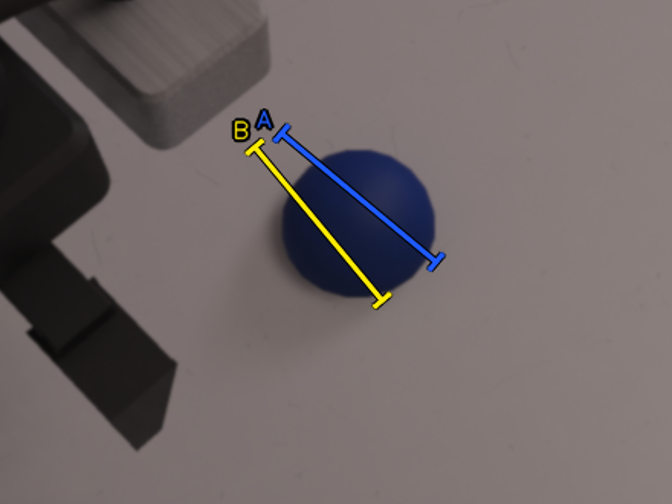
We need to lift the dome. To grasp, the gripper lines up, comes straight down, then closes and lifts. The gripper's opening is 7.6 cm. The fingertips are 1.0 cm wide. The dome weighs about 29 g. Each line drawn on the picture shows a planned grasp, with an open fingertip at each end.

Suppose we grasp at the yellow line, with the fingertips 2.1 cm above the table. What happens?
It slips out of the fingers as they lift.
